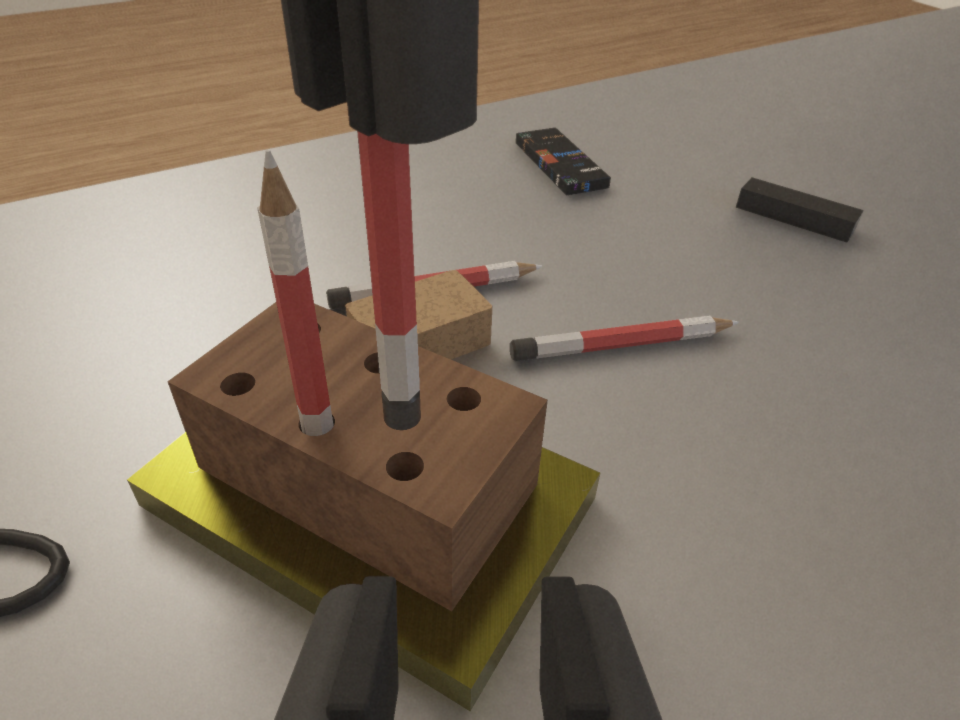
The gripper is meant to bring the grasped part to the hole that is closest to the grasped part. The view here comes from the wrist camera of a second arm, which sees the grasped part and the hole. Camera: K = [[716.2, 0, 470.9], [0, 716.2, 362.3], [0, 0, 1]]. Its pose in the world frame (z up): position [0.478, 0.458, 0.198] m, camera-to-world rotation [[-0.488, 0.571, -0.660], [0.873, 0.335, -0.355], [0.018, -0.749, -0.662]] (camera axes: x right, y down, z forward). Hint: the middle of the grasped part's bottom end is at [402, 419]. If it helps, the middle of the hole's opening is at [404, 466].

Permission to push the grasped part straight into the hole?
Yes. It's lined up and straight, so push it straight in.
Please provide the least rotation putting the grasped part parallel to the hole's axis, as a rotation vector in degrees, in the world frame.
[0, 0, 0]
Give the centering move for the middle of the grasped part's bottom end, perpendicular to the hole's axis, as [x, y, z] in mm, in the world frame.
[0.2, -0.1, 0.0]
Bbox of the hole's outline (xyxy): [385, 451, 424, 481]
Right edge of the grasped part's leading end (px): [417, 418]
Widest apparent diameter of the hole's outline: 38 px
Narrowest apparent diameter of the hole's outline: 29 px
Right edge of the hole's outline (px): [424, 464]
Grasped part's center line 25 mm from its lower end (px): [397, 341]
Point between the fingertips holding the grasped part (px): [382, 103]
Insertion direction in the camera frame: [-0.02, 0.75, 0.66]
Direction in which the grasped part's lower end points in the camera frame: [-0.02, 0.75, 0.66]
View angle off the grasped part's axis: 44°
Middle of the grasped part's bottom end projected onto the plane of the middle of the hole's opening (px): [405, 465]
